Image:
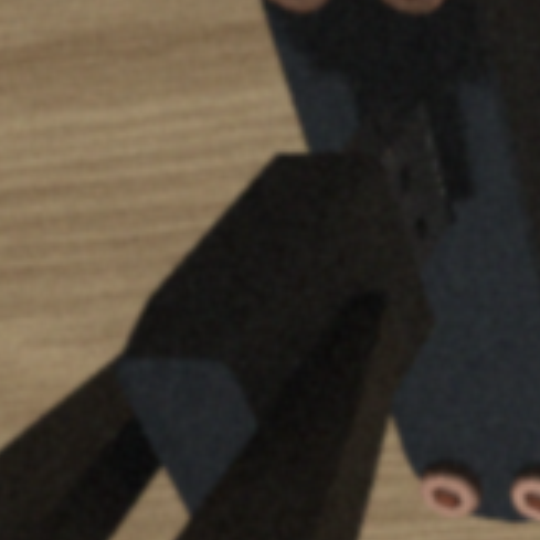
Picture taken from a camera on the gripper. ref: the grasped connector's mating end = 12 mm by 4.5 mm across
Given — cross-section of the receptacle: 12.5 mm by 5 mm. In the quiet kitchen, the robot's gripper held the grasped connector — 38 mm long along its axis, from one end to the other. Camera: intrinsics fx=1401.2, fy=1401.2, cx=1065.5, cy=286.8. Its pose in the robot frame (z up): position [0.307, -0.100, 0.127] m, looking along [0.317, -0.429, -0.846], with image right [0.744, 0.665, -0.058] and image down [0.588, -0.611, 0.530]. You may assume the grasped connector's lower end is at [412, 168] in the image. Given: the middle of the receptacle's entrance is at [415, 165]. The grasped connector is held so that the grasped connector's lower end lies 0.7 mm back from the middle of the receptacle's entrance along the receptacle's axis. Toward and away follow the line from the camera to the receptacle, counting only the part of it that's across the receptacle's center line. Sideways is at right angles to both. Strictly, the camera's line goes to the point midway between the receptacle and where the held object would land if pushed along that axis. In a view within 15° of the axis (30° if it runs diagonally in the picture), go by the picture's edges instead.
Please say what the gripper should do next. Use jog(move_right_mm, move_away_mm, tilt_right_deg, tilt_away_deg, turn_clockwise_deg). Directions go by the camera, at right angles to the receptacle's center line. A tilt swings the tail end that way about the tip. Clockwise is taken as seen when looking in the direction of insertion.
jog(0.0, 0.0, -5, 0, 0)
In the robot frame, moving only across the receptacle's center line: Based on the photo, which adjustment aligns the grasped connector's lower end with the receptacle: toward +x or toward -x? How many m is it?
0.0000 m
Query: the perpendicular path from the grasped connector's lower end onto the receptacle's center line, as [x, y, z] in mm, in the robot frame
[0.0, 0.0, 0.0]
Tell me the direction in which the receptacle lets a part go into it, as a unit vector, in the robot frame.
[0.00, 0.00, -1.00]
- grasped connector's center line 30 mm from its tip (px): [261, 379]
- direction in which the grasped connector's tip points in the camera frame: [0.00, -0.59, 0.81]
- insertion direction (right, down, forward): [0.06, -0.53, 0.85]
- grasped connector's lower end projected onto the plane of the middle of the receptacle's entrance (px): [415, 165]
